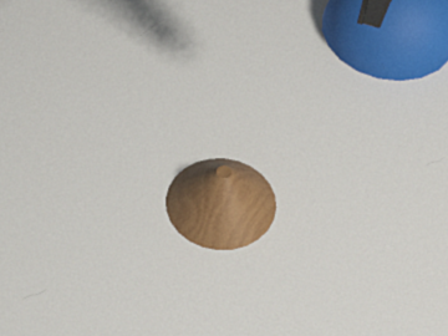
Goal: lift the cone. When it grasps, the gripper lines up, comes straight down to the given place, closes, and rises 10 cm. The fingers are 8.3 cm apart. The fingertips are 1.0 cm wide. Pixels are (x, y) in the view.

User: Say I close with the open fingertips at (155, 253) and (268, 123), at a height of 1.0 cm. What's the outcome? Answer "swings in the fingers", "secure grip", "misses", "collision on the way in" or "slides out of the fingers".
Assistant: slides out of the fingers
